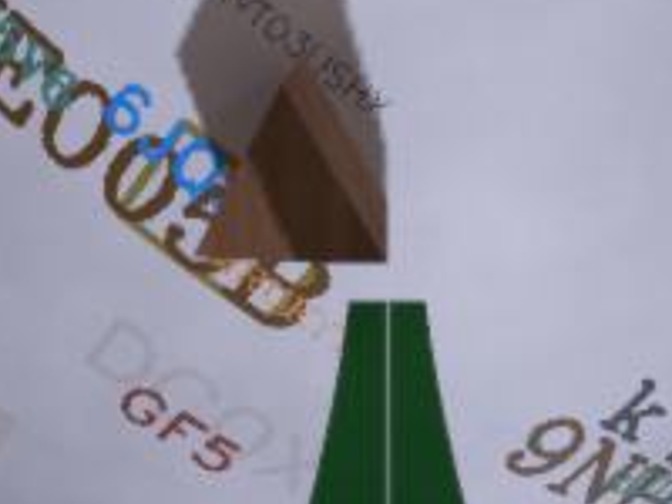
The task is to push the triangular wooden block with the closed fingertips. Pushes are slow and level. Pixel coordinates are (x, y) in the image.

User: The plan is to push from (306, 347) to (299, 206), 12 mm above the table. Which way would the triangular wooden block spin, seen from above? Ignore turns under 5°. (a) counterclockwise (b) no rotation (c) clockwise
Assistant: b
